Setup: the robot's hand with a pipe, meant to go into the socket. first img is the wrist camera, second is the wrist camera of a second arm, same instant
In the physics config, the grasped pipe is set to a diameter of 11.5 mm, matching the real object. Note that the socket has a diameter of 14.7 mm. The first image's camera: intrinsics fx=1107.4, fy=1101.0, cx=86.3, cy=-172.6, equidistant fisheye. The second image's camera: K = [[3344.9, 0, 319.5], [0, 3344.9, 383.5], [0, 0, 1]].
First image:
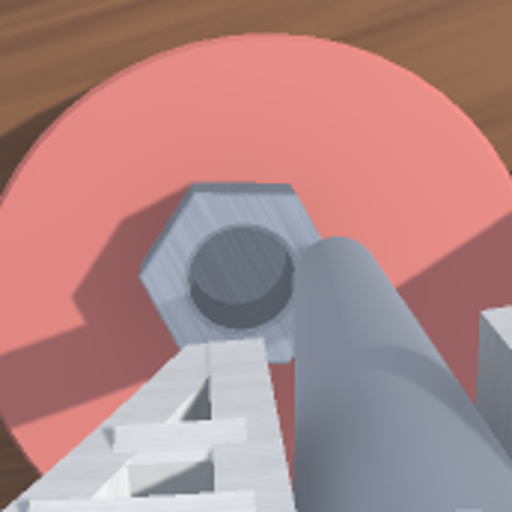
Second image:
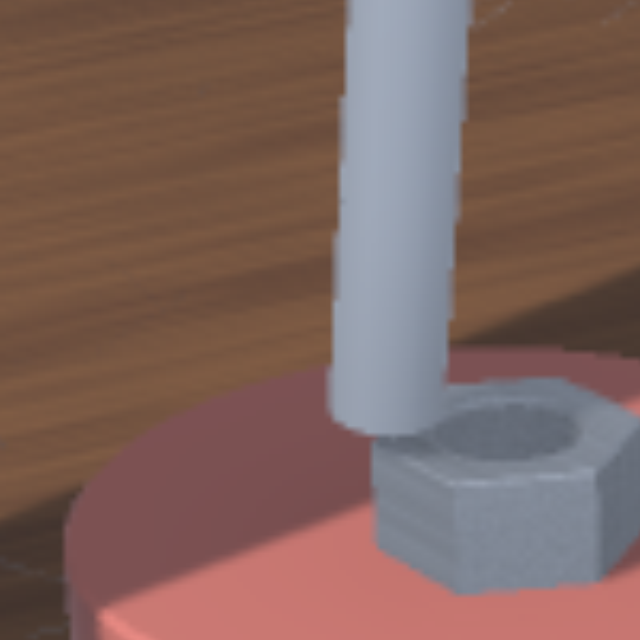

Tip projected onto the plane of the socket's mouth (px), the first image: x=332, y=272

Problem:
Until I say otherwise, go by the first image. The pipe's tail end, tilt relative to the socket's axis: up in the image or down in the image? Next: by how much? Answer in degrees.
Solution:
Up, 5 degrees

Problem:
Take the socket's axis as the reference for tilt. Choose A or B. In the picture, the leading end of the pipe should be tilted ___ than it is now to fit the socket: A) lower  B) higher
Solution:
B
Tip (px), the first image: x=336, y=278
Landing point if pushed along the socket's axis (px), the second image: x=388, y=442
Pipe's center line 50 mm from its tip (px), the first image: x=357, y=348
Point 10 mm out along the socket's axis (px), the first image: x=245, y=296

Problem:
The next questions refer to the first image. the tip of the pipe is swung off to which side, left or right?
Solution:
right

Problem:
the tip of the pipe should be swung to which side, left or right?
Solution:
left

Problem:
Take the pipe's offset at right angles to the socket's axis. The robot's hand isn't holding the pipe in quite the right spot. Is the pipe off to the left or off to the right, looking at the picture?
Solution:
It's off to the right.

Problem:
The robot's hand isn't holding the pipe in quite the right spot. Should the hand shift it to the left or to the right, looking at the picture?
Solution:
It should shift it to the left.
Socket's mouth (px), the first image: x=242, y=280
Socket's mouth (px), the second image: x=508, y=427

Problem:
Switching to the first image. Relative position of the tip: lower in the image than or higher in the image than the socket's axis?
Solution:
Higher

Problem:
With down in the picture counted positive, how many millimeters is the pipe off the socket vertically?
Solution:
-0.7 mm
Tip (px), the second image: x=386, y=409
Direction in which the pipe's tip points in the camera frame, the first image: [0.18, 0.27, 0.95]
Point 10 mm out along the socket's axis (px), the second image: x=505, y=337
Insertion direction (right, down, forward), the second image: [0.06, 0.92, 0.40]
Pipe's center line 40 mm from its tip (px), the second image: x=407, y=39

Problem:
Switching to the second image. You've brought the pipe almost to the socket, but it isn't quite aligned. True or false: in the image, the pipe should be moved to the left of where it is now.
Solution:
False
